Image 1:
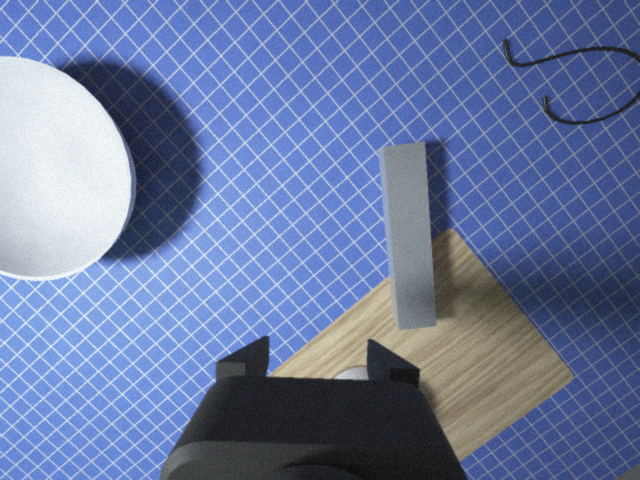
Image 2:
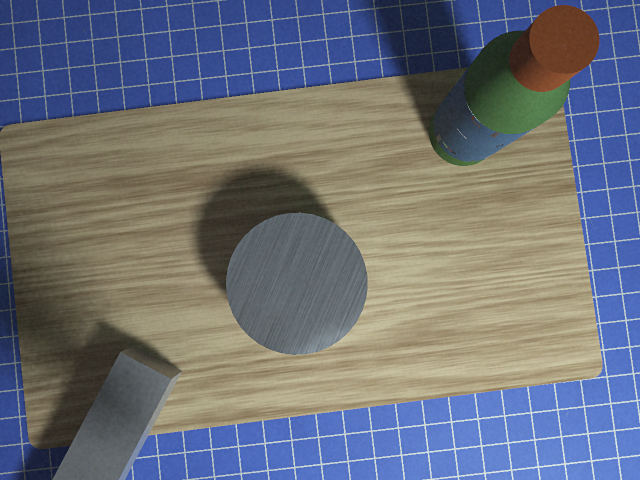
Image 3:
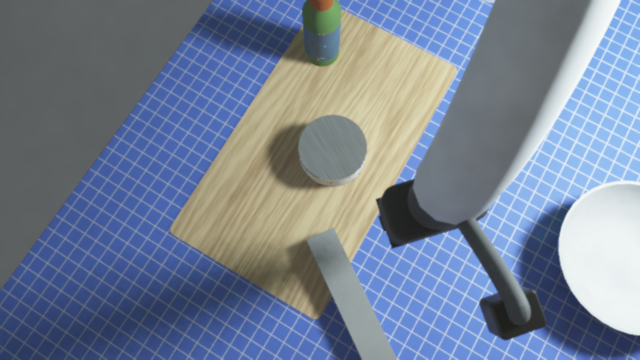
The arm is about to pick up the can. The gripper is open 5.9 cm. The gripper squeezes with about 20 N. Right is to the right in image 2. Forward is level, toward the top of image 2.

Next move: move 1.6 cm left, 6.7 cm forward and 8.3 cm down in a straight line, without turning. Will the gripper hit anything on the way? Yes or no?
No
